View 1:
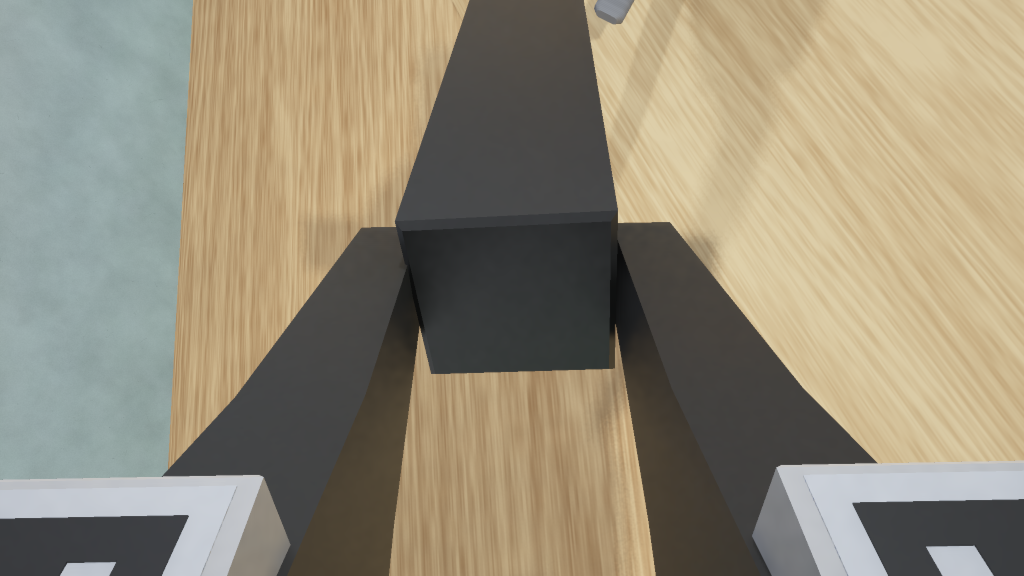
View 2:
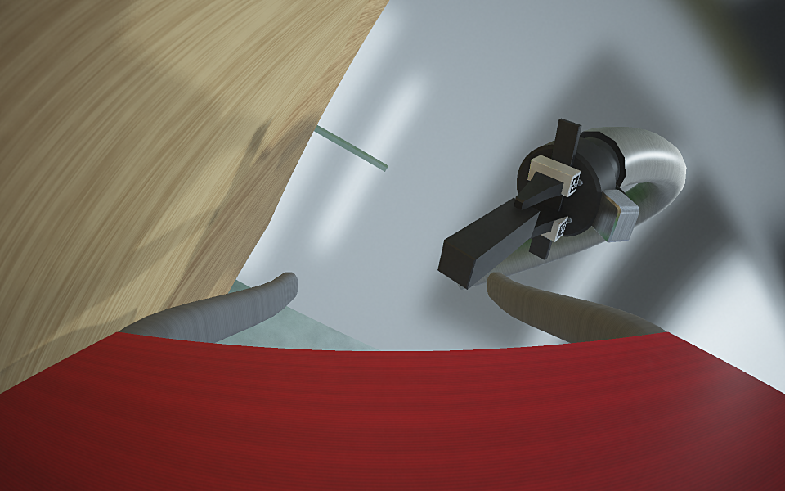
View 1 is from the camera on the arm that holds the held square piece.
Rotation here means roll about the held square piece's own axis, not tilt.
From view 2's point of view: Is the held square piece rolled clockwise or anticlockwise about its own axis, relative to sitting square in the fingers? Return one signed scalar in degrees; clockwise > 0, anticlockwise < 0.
4

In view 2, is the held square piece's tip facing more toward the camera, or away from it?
Toward

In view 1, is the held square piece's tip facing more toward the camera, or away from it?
Away
